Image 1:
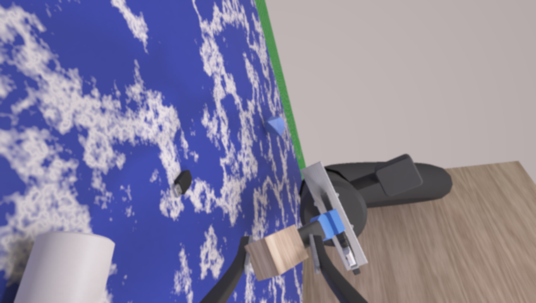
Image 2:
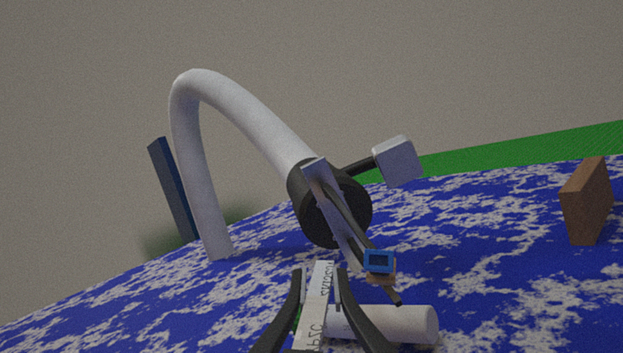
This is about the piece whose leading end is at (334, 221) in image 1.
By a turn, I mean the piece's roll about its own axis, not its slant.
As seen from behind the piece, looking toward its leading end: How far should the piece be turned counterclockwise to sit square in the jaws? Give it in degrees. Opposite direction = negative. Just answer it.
-28.5
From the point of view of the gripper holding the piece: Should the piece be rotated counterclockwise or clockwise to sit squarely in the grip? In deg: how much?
28.5° clockwise
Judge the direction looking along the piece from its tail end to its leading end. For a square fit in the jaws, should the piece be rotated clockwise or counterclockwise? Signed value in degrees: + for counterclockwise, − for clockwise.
-28.5
